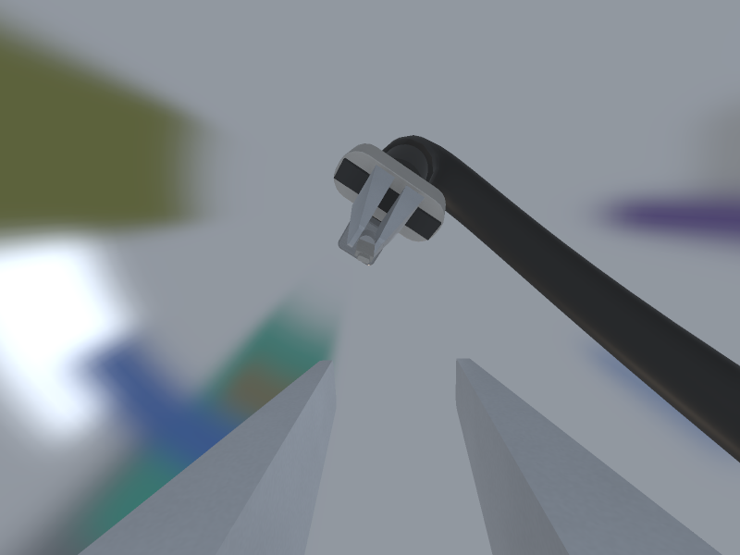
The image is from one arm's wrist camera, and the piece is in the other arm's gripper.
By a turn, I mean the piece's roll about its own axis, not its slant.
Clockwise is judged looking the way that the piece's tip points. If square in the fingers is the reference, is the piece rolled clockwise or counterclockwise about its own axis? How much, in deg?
10° clockwise
